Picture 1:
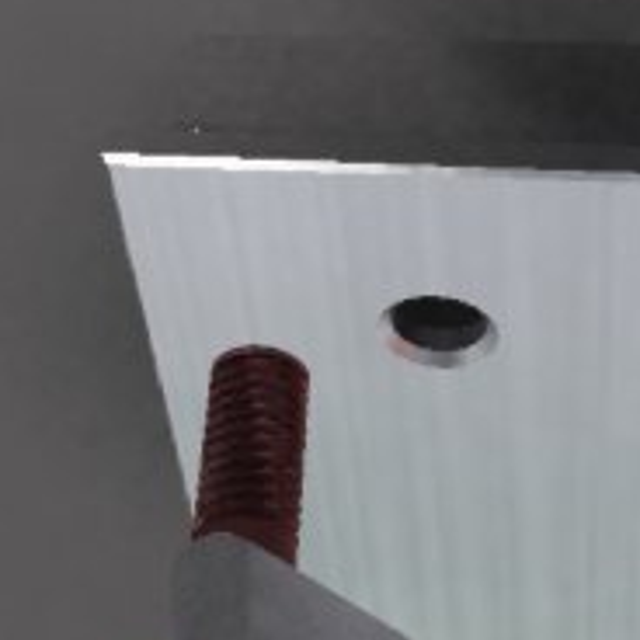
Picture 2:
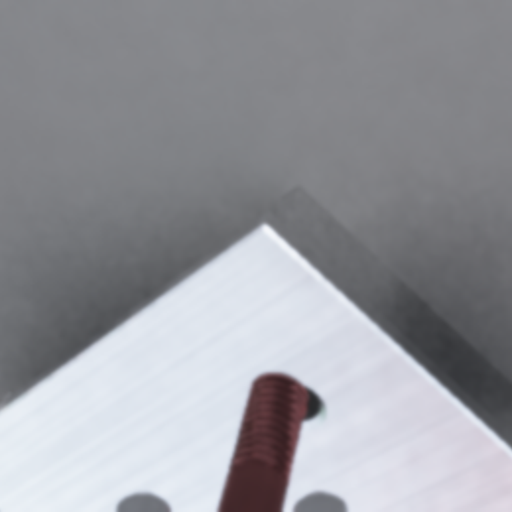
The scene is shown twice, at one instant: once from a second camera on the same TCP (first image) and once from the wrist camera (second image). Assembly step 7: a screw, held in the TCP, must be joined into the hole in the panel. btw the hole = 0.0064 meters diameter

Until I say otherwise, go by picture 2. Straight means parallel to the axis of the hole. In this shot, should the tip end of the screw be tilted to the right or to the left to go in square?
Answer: It should be tilted to the right.
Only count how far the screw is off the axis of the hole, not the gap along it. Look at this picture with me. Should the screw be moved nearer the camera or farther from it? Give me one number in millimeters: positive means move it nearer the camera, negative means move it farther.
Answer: -14 mm
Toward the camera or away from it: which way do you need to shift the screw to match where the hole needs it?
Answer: Away
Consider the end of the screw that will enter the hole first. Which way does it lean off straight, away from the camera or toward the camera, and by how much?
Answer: Toward the camera, 2°
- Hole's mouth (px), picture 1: (437, 332)
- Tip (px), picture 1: (260, 371)
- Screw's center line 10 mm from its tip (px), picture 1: (245, 531)
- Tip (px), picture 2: (280, 390)
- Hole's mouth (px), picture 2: (292, 406)
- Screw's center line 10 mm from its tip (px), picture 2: (259, 475)
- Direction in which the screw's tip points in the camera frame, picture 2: [0.22, -0.52, 0.82]
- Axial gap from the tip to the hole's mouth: 11 mm
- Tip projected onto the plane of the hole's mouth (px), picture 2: (301, 315)
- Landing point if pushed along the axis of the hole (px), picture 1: (283, 221)
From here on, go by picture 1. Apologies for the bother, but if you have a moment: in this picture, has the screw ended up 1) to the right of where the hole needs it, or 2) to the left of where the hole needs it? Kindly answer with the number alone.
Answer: 2
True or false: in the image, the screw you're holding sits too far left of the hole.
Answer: True
